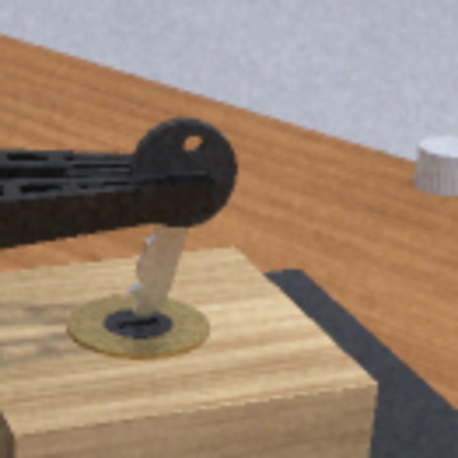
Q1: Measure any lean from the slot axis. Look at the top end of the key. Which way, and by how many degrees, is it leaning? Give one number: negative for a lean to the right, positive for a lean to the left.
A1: -15°
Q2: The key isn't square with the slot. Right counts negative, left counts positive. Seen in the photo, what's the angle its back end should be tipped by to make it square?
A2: 15°
